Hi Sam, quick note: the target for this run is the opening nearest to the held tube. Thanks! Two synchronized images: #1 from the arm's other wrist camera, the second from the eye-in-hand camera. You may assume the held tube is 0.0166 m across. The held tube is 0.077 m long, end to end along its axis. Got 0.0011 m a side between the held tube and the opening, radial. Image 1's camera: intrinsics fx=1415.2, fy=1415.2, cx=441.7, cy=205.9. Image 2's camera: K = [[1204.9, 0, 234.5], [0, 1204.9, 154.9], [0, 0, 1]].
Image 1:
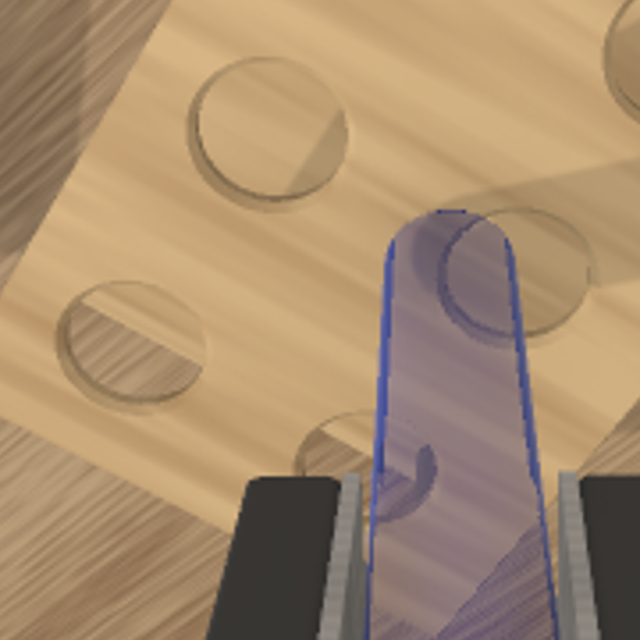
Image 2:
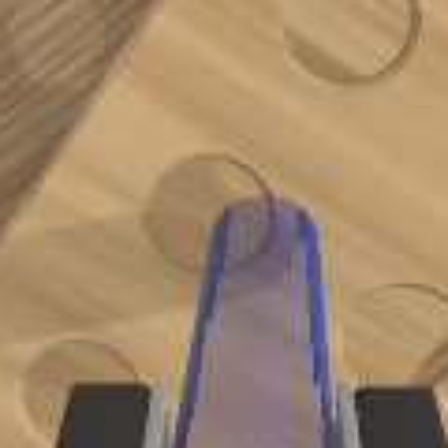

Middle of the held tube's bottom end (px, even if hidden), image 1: (449, 264)
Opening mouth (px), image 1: (517, 280)
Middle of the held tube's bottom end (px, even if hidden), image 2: (264, 244)
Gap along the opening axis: 0.16 cm
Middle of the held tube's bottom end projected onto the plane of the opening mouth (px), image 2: (264, 240)
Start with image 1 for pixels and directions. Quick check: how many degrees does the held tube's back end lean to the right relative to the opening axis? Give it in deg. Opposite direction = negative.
1.5
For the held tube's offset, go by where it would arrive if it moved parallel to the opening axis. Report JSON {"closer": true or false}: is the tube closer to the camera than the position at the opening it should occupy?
{"closer": true}
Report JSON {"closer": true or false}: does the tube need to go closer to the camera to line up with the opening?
{"closer": false}
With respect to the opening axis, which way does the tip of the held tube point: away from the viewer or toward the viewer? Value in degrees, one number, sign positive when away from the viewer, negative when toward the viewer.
-0.3
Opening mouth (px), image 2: (207, 219)
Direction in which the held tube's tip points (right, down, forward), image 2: [0.04, -0.27, 0.96]
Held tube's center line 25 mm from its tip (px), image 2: (260, 310)
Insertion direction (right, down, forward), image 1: [0.02, -0.43, 0.90]
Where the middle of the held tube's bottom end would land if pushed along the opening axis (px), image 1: (450, 258)
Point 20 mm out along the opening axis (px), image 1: (522, 363)
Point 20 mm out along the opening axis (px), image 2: (202, 268)
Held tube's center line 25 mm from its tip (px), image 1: (453, 371)
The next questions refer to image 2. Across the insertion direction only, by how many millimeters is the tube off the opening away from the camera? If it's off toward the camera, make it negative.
+3.0 mm
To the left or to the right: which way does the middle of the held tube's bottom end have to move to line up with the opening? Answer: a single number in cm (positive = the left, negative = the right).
0.87
